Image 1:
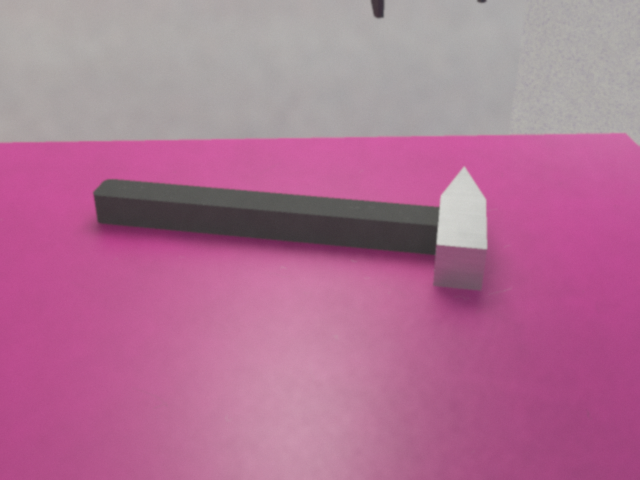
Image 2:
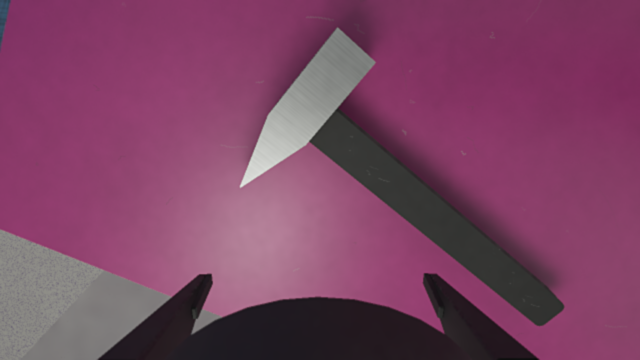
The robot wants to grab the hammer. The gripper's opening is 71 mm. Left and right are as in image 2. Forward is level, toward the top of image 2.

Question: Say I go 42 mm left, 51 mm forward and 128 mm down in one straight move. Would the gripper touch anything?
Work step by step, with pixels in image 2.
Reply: Path of the gripper's tip: [317, 278] to [247, 82]
Height above the table: 147 mm to 19 mm
After 134 mm, a finger hits the hammer at [313, 87].
Answer: Yes
